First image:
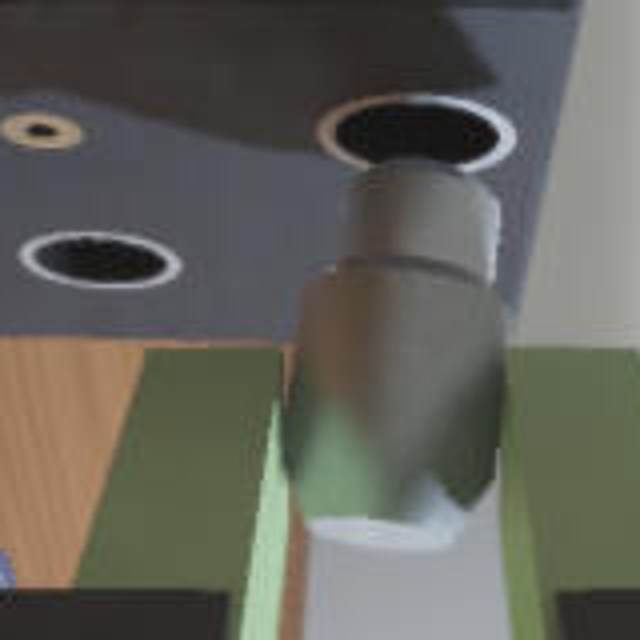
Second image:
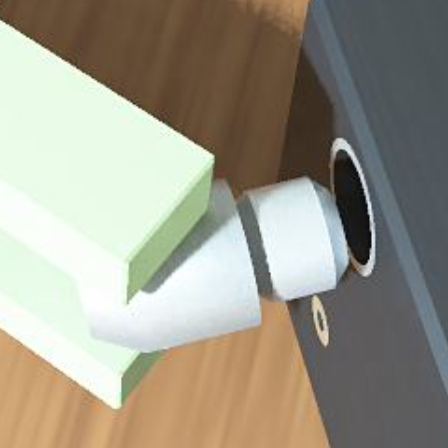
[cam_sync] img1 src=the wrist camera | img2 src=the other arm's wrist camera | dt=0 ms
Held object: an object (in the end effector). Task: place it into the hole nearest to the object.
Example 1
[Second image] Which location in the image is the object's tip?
(336, 228)
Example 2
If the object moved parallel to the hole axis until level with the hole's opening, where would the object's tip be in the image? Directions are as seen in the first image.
(424, 150)
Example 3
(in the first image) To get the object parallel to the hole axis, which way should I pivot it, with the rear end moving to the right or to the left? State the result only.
right
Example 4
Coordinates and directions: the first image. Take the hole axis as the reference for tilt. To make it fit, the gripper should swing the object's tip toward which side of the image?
Left
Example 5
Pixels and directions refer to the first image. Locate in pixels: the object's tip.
(423, 180)
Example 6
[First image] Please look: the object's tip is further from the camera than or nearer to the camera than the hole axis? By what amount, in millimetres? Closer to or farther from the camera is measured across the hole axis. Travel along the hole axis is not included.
further, 3.4 mm
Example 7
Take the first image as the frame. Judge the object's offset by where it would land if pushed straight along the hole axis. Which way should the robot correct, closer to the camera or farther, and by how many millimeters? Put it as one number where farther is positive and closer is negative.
-3.4 mm
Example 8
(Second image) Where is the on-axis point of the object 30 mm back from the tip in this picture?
(133, 278)
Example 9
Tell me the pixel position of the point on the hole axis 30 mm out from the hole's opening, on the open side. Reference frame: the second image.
(150, 246)
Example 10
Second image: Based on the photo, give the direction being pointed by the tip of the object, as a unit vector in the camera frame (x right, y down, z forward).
[0.97, -0.24, 0.01]
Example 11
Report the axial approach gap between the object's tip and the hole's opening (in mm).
3.5 mm
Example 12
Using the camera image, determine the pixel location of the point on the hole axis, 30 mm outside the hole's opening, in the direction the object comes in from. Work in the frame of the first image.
(408, 417)
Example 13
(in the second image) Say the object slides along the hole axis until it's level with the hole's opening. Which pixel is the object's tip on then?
(359, 223)
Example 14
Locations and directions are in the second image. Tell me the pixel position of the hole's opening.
(351, 207)
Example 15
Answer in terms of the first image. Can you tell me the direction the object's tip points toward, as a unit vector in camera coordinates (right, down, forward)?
[0.12, -0.96, 0.24]
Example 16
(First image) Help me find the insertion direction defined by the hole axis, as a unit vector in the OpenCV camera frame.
[0.03, -0.97, 0.25]
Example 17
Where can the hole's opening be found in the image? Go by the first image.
(416, 136)
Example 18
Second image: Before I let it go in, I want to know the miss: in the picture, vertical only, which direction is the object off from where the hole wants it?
Down
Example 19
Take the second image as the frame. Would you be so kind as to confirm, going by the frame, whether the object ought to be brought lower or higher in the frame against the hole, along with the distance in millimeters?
Higher, 2.6 mm
